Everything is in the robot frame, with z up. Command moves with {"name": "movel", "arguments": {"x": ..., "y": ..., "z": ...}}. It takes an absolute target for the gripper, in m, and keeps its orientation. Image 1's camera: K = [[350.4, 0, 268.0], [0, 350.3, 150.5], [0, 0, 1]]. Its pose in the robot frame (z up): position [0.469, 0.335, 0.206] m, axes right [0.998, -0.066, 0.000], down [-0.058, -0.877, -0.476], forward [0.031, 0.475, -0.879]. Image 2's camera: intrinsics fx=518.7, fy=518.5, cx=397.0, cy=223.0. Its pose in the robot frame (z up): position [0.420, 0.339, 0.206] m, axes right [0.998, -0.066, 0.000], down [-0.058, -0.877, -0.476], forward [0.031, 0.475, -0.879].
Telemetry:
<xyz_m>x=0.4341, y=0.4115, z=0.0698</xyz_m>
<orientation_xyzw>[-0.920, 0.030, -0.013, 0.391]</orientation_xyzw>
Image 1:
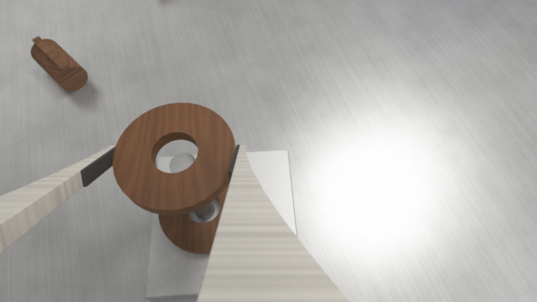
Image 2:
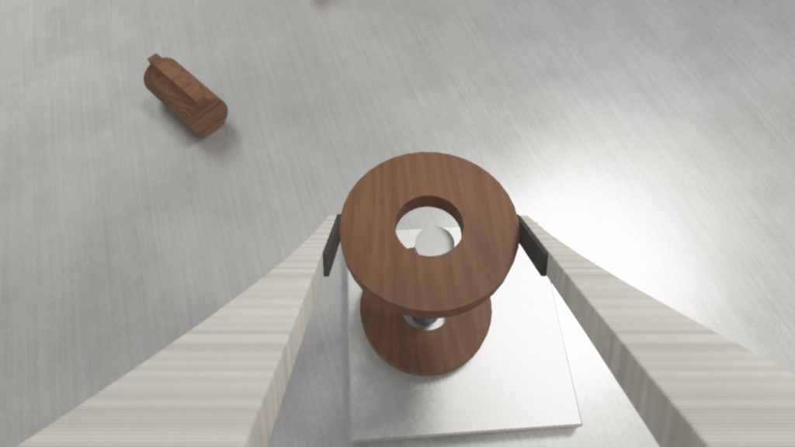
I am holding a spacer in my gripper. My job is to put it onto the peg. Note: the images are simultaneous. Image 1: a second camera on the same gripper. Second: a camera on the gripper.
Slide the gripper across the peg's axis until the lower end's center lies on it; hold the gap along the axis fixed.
{"name": "movel", "arguments": {"x": 0.4359, "y": 0.4094, "z": 0.0698}}
